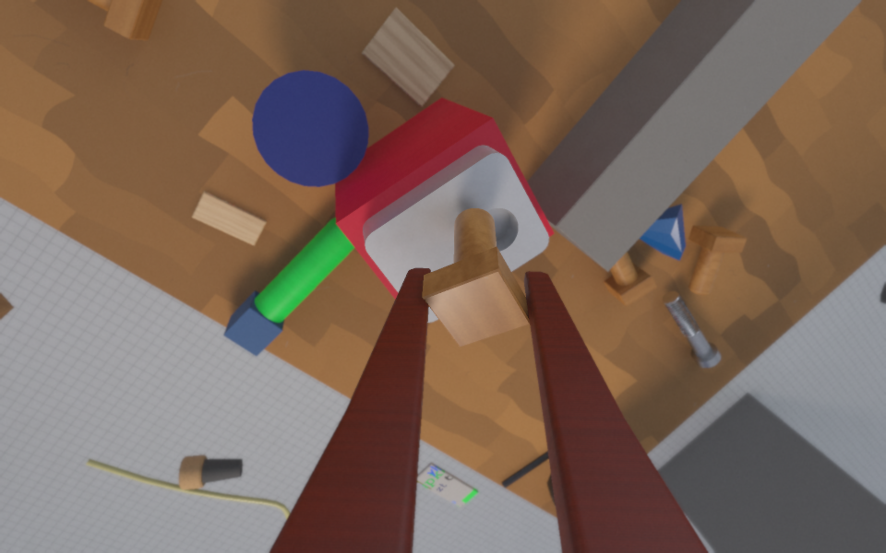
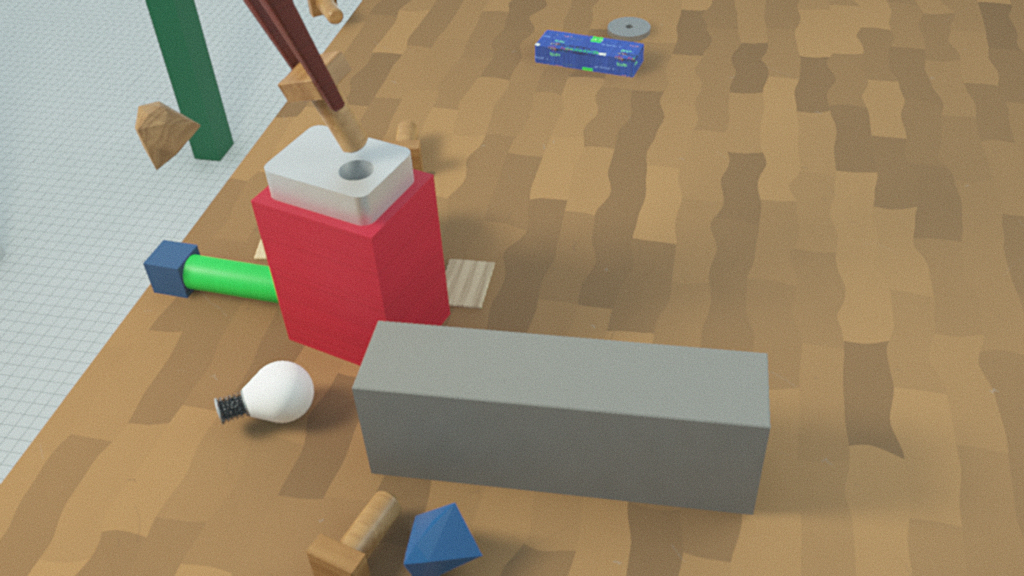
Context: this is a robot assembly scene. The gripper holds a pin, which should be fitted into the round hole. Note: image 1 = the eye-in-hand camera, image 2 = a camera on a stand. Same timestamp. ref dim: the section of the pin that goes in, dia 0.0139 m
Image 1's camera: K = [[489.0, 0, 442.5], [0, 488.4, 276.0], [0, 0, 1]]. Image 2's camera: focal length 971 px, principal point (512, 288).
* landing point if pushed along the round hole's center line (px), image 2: (358, 156)
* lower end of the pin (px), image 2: (357, 146)
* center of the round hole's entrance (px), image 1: (496, 230)
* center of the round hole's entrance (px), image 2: (356, 170)
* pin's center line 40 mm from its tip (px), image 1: (477, 301)
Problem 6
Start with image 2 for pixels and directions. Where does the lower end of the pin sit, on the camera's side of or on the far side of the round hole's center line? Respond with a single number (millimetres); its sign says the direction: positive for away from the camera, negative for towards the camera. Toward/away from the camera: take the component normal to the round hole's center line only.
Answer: 11
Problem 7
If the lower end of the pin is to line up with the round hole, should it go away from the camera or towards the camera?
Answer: towards
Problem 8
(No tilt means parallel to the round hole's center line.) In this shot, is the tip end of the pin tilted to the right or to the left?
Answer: It's tilted to the right.
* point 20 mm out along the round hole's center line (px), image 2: (349, 133)
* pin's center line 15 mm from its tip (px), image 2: (341, 120)
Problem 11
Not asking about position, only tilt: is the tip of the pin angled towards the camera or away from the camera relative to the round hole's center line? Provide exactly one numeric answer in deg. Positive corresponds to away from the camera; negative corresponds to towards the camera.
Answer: -7
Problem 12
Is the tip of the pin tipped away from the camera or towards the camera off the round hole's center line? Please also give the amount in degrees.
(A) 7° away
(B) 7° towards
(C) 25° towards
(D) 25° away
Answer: B
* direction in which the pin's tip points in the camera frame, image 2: [0.40, 0.72, 0.57]
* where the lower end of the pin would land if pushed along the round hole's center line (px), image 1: (470, 217)
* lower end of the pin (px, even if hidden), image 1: (474, 222)
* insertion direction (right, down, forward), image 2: [0.05, 0.75, 0.66]
